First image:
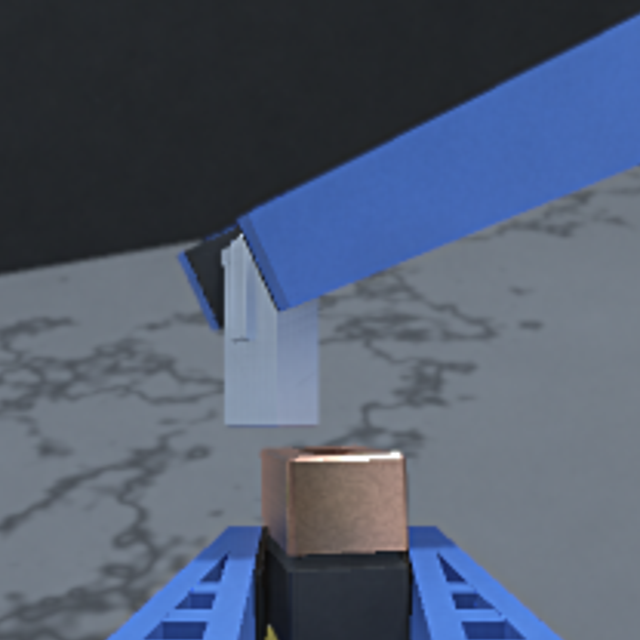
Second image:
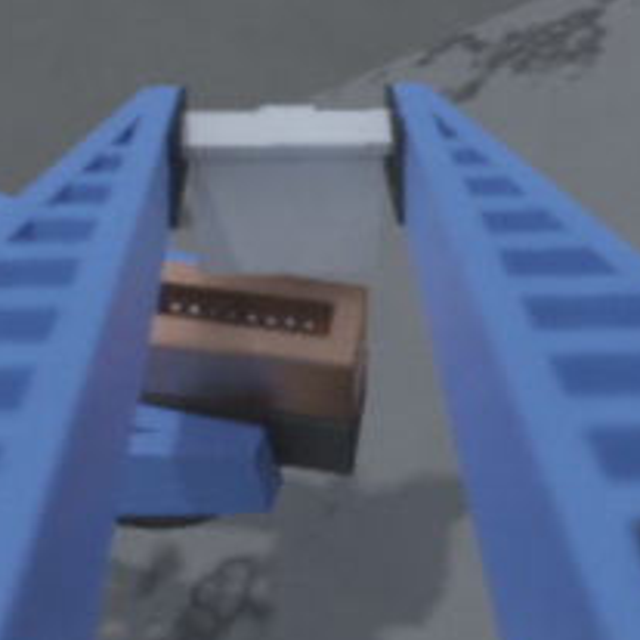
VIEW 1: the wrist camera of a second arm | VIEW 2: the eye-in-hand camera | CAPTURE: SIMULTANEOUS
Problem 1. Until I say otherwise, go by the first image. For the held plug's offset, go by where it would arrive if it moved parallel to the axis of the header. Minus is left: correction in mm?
7 mm
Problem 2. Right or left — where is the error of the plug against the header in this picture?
Left
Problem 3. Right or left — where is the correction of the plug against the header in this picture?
Right
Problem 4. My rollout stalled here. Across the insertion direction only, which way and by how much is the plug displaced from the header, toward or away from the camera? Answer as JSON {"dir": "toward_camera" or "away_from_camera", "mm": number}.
{"dir": "away_from_camera", "mm": 4}
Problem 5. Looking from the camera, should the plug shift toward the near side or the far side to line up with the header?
Near side
